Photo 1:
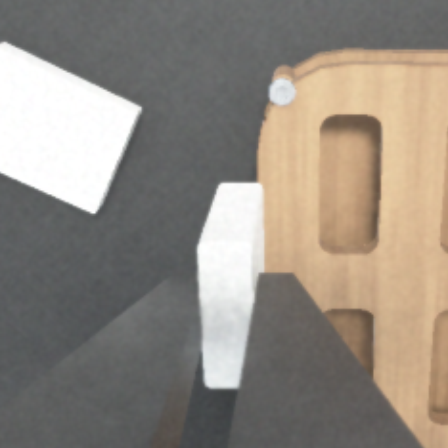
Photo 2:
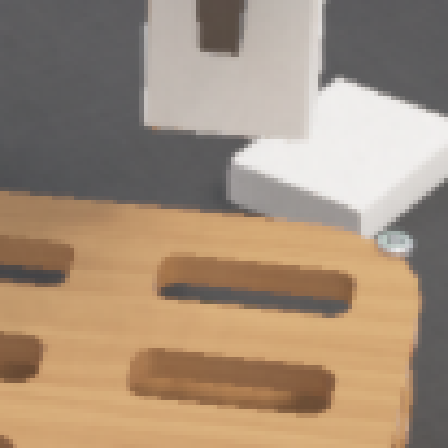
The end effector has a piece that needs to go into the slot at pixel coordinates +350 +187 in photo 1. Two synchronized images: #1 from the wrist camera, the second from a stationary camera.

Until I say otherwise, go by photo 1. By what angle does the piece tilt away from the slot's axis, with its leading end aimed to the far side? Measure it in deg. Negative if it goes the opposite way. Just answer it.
0.0

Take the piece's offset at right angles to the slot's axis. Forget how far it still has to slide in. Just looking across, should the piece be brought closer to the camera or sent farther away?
closer

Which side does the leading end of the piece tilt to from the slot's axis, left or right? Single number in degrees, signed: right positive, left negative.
0.0

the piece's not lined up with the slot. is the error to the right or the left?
to the left

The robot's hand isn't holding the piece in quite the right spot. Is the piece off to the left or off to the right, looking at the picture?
It's off to the left.
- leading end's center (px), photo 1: [242, 246]
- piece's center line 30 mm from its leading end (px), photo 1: [229, 309]
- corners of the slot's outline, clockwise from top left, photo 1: [319, 114], [383, 114], [378, 254], [318, 254]
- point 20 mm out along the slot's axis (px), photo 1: [354, 217]
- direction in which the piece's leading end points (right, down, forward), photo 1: [-0.02, -0.40, 0.92]
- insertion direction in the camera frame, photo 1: [-0.02, -0.40, 0.92]
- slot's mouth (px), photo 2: [254, 285]
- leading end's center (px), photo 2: [229, 121]
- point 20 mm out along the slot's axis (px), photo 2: [260, 178]
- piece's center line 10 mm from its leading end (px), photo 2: [232, 67]
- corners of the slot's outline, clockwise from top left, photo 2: [162, 252], [359, 272], [349, 319], [149, 298]
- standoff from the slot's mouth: 16.1 mm
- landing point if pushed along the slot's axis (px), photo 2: [225, 205]
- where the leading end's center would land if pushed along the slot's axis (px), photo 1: [247, 220]
